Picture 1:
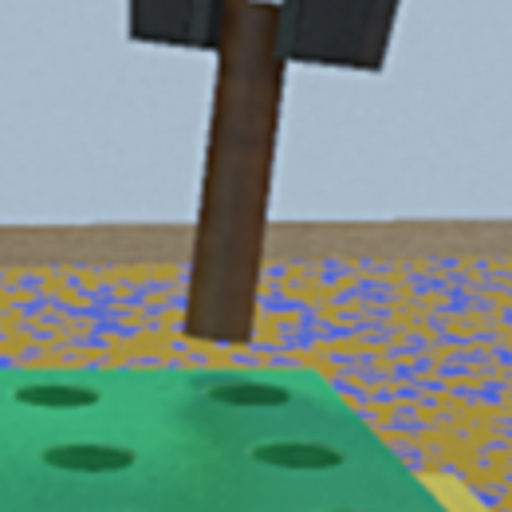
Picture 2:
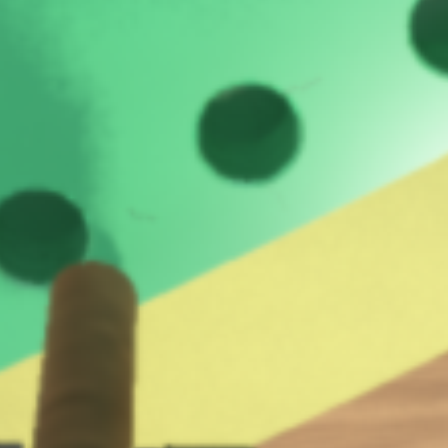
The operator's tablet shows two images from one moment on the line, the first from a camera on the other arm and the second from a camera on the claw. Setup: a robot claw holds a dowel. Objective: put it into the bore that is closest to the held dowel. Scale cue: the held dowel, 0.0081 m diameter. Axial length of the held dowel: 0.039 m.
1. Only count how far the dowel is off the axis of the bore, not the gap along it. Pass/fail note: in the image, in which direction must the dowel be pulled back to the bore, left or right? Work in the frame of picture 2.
Left
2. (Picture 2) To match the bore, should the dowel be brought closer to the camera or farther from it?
Closer
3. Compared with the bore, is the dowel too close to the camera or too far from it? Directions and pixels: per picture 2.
Too far
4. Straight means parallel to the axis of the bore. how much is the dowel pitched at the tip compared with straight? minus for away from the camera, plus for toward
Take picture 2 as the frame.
+8°
